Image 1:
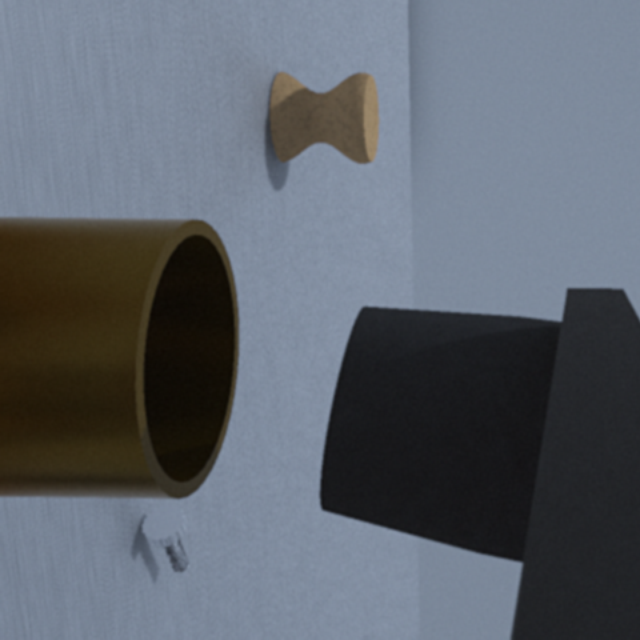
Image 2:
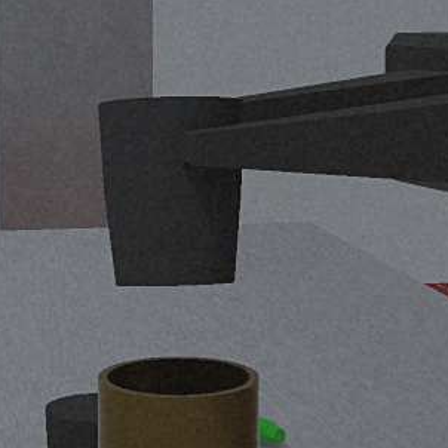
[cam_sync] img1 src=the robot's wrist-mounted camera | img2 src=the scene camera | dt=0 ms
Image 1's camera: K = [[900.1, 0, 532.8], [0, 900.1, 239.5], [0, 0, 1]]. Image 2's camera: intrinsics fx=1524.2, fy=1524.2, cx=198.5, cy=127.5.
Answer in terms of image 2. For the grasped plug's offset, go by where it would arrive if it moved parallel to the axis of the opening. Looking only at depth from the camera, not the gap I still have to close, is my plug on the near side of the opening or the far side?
It's on the far side.
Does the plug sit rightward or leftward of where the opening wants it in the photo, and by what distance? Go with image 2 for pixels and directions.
Leftward, 0.8 mm
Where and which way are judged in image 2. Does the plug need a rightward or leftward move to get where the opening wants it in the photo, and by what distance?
Rightward, 0.8 mm
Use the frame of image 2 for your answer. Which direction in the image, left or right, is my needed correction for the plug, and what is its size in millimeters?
Right, 0.8 mm
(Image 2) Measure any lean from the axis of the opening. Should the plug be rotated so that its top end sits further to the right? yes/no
yes
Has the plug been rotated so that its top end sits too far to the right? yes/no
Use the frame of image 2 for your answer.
no
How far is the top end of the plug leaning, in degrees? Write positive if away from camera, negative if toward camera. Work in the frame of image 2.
+9.2°
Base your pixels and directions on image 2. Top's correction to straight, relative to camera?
9.2° toward the camera.
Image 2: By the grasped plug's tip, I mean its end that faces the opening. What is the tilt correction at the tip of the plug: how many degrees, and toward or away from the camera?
9.2° away from the camera
